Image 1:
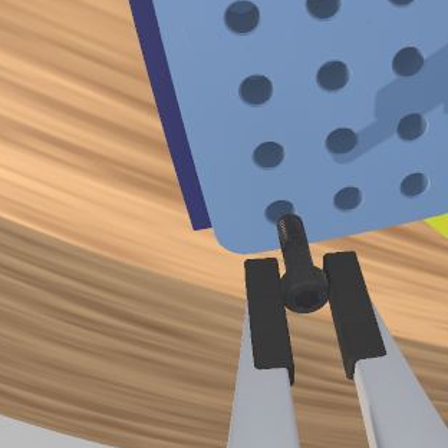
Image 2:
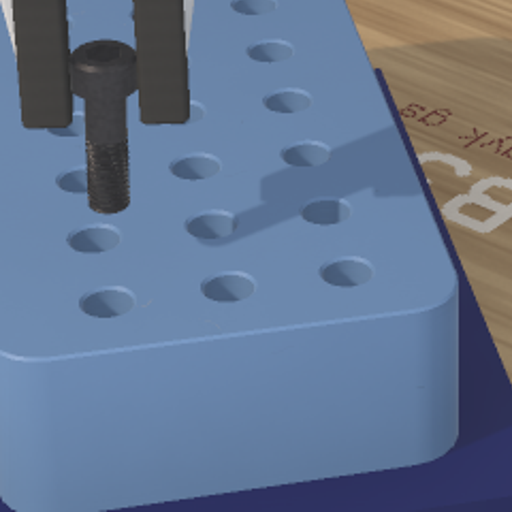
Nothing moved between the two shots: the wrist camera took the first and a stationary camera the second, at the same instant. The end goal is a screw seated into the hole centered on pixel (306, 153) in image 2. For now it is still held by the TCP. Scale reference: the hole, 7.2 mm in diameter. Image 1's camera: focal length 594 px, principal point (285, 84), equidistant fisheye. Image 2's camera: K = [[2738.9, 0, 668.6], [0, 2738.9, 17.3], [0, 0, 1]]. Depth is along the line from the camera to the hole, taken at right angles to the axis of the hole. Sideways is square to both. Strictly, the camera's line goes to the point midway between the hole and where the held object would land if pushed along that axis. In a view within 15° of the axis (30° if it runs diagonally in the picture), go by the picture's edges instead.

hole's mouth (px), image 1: (409, 62)
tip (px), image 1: (289, 223)
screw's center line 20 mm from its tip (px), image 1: (303, 284)
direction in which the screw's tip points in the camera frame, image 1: [-0.14, -0.42, 0.90]
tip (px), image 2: (109, 204)
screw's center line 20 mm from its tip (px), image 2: (104, 80)
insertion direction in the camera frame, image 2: [-0.04, 0.88, 0.47]
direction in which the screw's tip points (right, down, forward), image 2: [-0.06, 0.89, 0.45]
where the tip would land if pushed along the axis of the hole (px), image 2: (114, 276)
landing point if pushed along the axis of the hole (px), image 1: (283, 191)
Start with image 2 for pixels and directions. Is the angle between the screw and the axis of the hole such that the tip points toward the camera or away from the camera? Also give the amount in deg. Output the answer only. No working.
toward, 1°
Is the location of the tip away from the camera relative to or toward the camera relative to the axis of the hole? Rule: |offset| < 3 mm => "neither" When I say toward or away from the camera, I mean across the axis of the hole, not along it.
toward
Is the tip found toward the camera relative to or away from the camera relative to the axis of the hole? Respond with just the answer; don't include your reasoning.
toward
